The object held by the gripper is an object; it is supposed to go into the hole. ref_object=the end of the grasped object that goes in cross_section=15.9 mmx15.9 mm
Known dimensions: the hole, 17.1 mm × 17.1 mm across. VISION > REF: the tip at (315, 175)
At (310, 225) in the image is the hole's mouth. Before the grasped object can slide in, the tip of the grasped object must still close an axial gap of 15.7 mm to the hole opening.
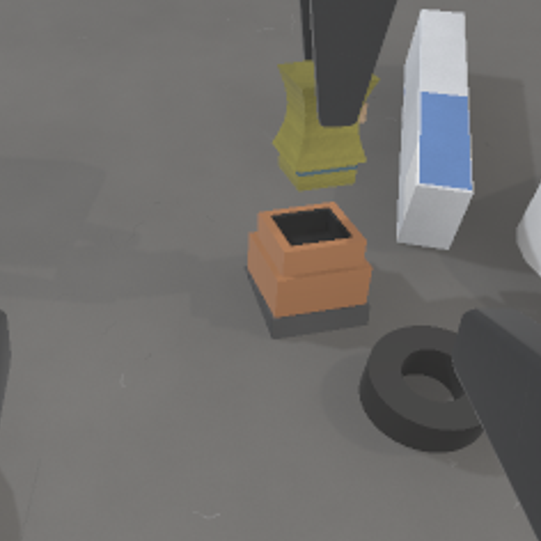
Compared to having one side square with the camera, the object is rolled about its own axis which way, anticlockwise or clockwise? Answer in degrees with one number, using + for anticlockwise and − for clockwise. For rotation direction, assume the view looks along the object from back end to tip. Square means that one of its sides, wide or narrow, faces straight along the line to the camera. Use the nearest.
23
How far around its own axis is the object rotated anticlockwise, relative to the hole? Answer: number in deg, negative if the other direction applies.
0
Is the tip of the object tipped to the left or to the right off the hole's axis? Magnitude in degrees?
0°
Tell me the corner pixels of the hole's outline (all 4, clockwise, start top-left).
(272, 216), (327, 208), (350, 236), (292, 244)
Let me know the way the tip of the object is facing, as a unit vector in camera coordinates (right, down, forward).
[0.06, 0.77, 0.64]
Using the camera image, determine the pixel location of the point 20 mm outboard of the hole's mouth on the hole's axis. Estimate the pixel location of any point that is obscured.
(317, 160)
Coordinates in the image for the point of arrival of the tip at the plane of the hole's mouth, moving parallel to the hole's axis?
(309, 226)
